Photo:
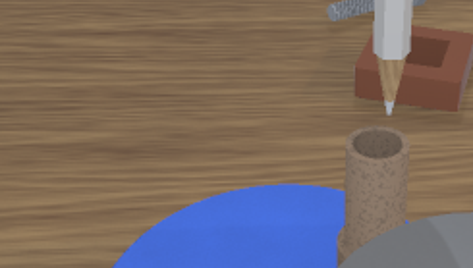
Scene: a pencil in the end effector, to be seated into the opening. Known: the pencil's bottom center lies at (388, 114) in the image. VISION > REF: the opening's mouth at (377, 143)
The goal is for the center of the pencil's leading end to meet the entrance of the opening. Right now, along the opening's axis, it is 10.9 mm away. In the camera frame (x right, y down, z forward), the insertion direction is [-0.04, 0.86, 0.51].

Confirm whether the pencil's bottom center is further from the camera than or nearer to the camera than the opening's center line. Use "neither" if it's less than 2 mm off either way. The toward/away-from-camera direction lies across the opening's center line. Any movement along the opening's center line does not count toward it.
Nearer

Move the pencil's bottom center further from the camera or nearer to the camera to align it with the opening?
Further

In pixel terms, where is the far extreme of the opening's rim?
(378, 129)

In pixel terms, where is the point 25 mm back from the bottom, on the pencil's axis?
(392, 17)

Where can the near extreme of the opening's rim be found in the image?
(377, 158)

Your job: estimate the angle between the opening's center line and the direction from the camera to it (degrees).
55 degrees

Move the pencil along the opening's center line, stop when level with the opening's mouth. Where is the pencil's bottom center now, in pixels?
(387, 152)

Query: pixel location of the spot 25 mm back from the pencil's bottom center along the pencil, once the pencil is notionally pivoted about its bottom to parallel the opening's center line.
(392, 17)
